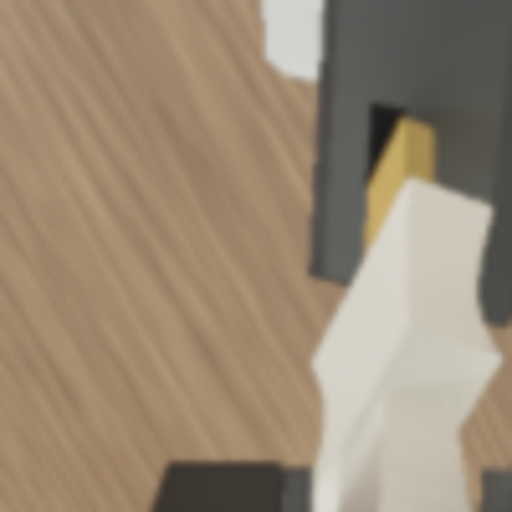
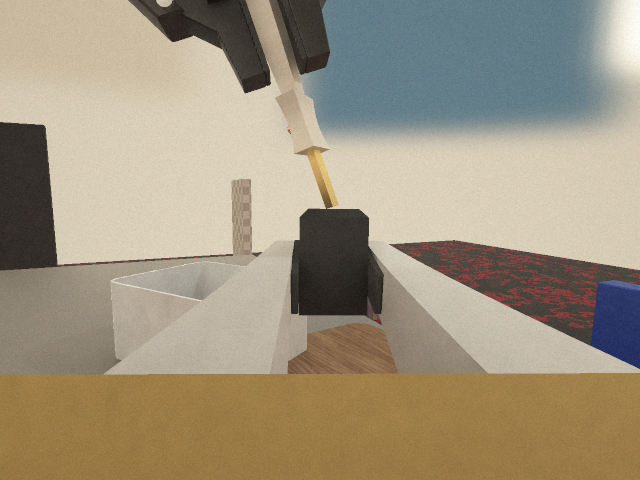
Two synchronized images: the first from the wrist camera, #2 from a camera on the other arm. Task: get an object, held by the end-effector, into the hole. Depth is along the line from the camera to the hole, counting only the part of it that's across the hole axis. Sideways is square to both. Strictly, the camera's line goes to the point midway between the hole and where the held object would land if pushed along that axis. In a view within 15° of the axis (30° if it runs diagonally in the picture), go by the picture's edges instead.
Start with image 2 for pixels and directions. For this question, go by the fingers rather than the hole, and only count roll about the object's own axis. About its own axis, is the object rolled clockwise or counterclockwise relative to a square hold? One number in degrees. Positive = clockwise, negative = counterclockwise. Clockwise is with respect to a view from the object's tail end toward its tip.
24

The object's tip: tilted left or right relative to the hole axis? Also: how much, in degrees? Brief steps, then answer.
Tip at (332, 206)
50 mm back along its center line: (279, 53)
If it were straight, that would be at (334, 43)
The difference has a component of 54.7 px left
At about 3.24 px/mm, that's 54.7 / 3.24 = 16.9 mm
Its tail end leans asin(16.9 / 50) = 20° that way, so its tip points right
Answer: 20° right

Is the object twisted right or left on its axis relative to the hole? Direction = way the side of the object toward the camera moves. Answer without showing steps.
left

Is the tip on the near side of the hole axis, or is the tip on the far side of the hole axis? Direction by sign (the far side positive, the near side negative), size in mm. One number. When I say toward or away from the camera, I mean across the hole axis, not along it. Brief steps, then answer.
Image 2: tip at (332, 206), hole at (337, 209)
Image 1: tip at (399, 157), hole at (385, 150)
Let g be the gap along the axis, d the offset away from image 2's camera, and s the offset to the right in image 2
s ≈ -1.5 mm
In image 2 it looks 0.9 mm out along the axis: 1.0 g - 0.01 d = 0.9
In image 1 it looks -0.2 mm out along the axis: 0.56 g + 0.75 d + 0.33 s = -0.2
Solving: g = 0.9 mm, d = -0.3 mm
Answer: -0.3

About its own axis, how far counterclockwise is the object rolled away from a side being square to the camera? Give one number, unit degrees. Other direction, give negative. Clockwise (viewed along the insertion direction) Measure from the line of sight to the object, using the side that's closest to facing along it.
-16

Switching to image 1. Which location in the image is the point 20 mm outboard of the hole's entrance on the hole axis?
(292, 273)

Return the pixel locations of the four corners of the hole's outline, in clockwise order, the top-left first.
(371, 102), (407, 110), (399, 196), (365, 187)

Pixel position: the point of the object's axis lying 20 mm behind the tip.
(398, 301)

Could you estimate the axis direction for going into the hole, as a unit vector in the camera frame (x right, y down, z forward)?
[0.38, -0.57, 0.73]

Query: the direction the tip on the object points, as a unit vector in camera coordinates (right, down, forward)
[0.04, -0.64, 0.77]

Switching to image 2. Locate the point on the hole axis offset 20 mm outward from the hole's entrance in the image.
(337, 145)

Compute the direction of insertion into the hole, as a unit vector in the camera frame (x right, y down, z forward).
[-0.01, 1.00, 0.08]

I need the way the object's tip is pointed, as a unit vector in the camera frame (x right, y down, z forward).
[0.33, 0.94, 0.07]

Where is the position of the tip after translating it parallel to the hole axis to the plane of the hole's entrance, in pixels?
(332, 209)

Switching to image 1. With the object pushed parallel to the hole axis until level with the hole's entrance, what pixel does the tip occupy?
(402, 152)
